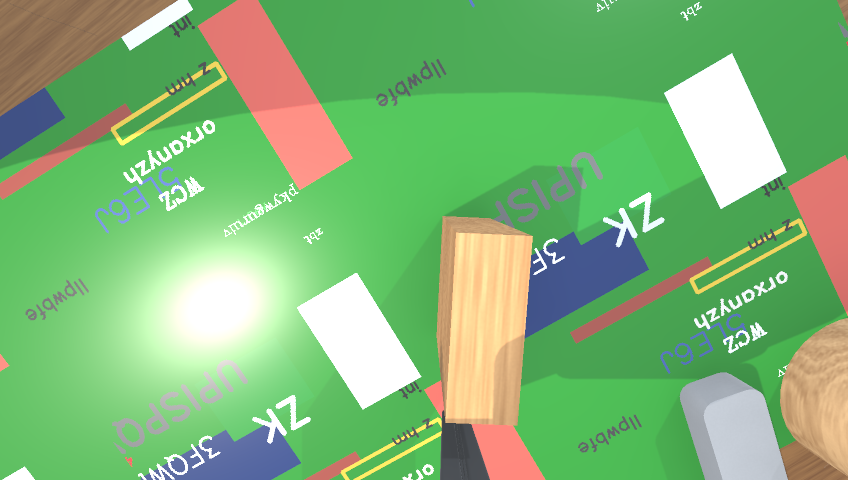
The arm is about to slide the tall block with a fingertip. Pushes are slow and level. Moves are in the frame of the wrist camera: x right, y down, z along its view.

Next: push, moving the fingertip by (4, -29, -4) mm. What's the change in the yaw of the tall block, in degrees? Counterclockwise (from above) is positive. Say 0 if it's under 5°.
0

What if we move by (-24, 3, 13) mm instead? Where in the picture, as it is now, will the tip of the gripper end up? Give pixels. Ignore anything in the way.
(393, 418)

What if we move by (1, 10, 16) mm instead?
(453, 433)

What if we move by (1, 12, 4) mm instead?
(455, 452)

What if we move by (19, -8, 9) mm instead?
(500, 395)
